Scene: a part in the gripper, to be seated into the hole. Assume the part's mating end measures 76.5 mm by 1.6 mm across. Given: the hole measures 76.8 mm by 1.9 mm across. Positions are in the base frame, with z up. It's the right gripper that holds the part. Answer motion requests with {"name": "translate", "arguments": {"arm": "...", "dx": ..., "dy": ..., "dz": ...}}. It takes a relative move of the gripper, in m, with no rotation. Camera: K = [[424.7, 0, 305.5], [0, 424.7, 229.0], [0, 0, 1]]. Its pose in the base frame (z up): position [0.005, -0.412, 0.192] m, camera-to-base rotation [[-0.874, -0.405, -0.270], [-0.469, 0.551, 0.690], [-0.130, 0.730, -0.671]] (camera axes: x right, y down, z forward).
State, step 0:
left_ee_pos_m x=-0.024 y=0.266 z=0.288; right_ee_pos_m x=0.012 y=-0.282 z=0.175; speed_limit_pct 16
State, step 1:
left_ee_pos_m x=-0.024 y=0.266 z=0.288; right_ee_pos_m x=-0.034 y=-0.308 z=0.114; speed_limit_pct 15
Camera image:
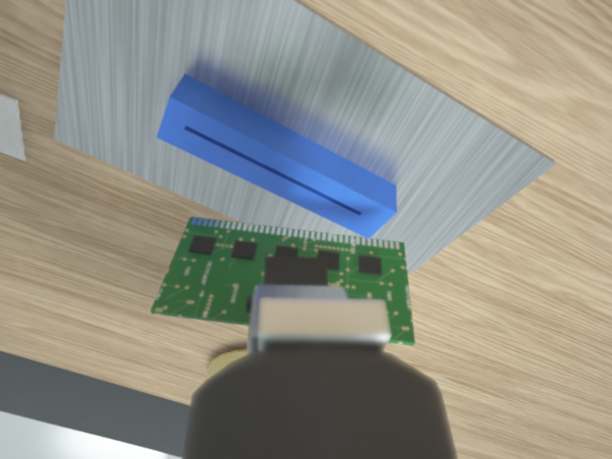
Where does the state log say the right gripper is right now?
x=-0.034 y=-0.308 z=0.114
